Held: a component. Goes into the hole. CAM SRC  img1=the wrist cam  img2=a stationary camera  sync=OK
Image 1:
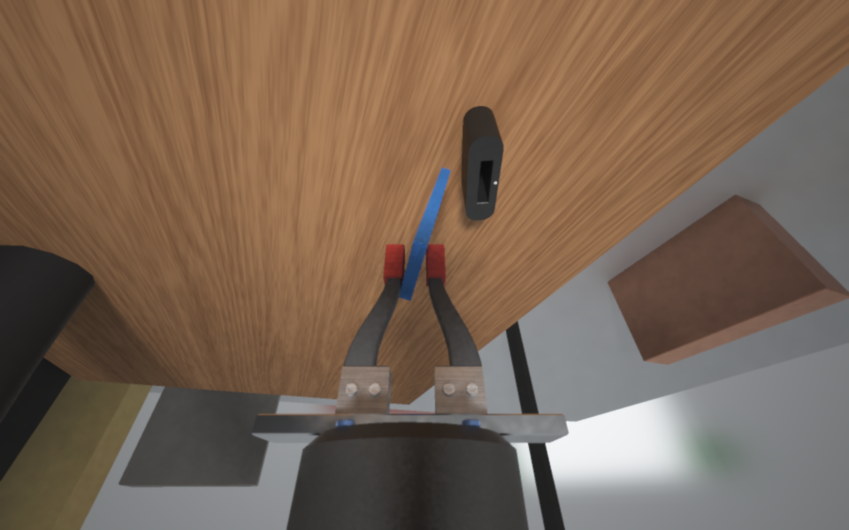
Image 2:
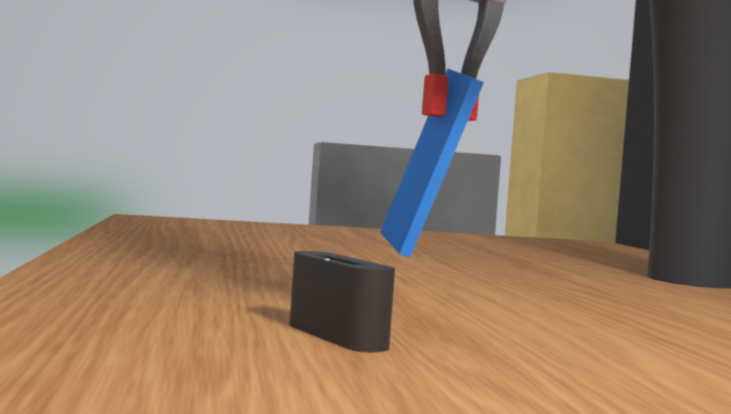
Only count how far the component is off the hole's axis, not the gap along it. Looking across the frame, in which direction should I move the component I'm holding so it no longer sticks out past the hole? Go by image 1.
To the right.
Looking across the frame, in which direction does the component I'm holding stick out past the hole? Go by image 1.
To the left.
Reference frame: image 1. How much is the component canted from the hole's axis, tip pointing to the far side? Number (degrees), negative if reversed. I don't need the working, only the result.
18
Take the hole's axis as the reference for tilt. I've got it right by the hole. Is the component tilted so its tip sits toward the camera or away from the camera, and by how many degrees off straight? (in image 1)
Tip away from the camera, 18°
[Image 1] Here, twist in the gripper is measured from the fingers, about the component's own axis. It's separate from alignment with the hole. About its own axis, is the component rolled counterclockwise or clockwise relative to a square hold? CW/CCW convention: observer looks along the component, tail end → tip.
Clockwise
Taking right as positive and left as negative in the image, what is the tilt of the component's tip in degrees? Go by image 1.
7°
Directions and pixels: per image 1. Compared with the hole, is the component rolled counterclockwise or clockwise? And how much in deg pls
16° clockwise
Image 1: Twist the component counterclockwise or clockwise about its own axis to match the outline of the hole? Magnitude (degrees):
16° counterclockwise
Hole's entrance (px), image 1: (484,183)
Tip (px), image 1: (439,192)
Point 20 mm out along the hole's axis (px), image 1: (489,203)
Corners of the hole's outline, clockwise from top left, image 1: (481,161), (493,160), (488,202), (477,203)
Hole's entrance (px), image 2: (339,259)
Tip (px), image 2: (394,244)
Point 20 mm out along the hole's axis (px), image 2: (342,217)
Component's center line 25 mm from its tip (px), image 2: (413,197)
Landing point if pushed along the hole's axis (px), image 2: (393,259)
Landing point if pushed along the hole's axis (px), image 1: (439,184)
